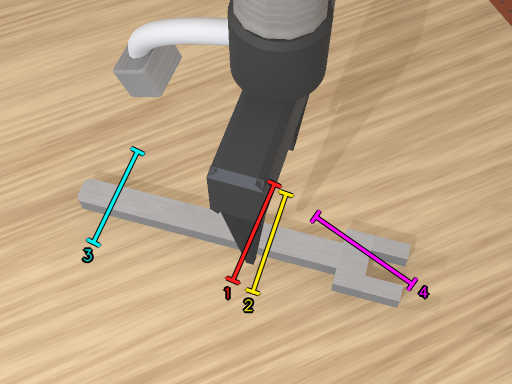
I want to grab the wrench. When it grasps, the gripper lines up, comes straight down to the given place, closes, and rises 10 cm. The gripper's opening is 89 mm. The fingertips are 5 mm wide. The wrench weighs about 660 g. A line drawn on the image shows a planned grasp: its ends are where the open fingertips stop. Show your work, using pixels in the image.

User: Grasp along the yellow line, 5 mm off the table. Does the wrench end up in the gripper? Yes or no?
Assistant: Open fingertips: (252, 291) and (286, 193)
Way in: clear.
The fingers overlap it by 8 mm from their tips.
Width at the pads: 21 mm
Once gripped, the pads press on it head-on.
Weight: about 660 g
Center of mass: (252, 236), 14 mm horizontally from the middle of where it's gripped
The pads can hold that.
Answer: Yes
